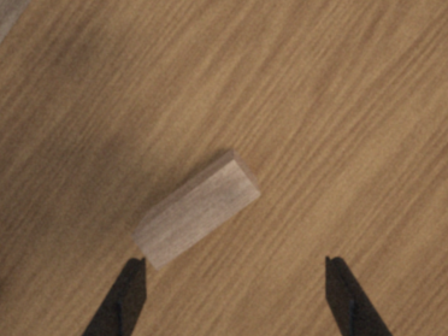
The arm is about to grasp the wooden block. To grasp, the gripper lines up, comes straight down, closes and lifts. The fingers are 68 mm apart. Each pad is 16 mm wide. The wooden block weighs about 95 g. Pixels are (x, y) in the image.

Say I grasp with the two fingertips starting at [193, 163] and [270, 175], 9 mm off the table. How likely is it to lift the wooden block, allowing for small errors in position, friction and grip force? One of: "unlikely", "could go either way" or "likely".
could go either way
